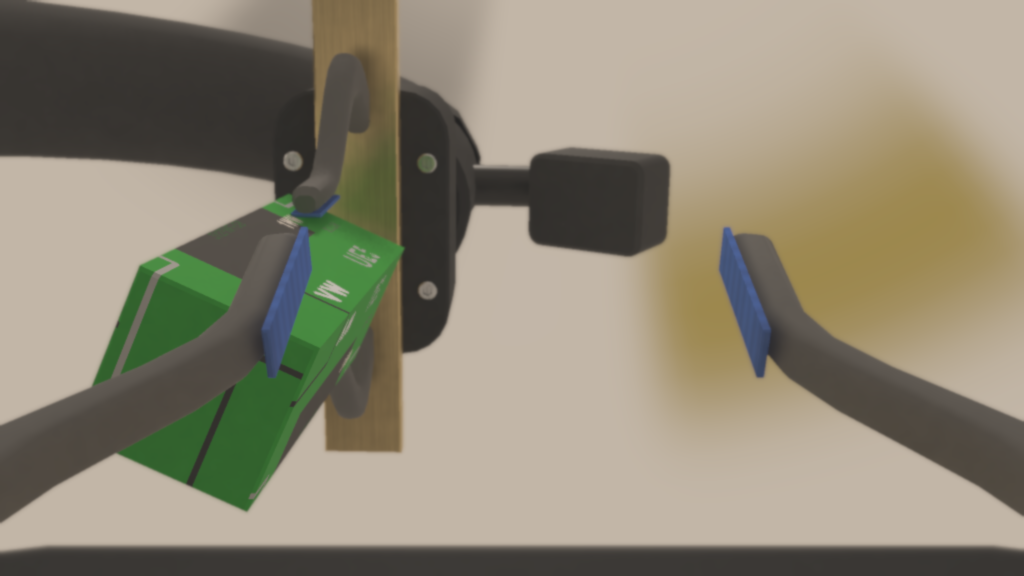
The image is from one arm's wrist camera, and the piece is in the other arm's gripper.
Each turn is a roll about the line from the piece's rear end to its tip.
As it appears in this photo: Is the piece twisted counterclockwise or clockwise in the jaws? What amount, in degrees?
clockwise, 24.1 deg
